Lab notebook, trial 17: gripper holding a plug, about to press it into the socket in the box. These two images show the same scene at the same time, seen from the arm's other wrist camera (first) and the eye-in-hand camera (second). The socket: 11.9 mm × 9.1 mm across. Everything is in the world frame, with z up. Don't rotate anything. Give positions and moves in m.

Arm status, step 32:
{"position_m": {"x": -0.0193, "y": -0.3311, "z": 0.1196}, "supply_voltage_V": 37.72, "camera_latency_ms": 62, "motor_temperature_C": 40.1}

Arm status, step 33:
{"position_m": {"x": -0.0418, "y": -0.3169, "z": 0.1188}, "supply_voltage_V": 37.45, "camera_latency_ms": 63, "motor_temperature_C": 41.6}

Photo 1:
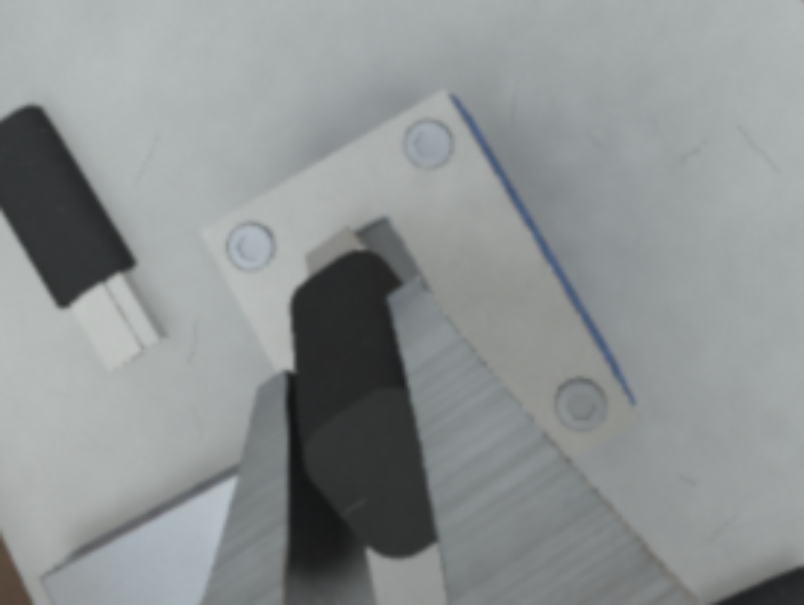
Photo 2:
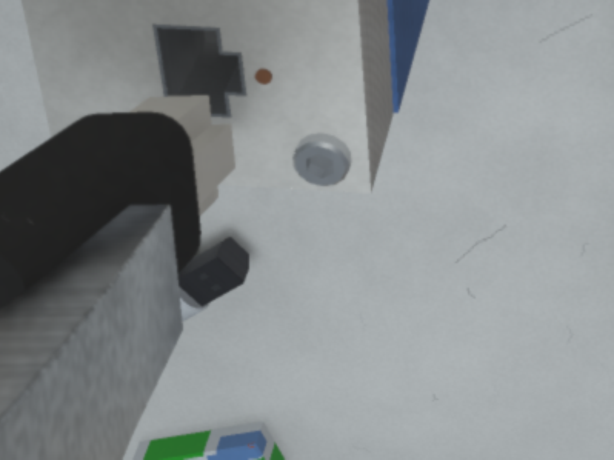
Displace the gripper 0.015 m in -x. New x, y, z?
{"x": -0.0568, "y": -0.3169, "z": 0.1188}
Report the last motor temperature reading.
41.6 C
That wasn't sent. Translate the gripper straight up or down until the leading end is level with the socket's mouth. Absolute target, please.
{"x": -0.0418, "y": -0.3169, "z": 0.1063}
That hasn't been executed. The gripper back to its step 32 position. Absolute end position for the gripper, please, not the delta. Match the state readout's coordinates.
{"x": -0.0193, "y": -0.3311, "z": 0.1196}
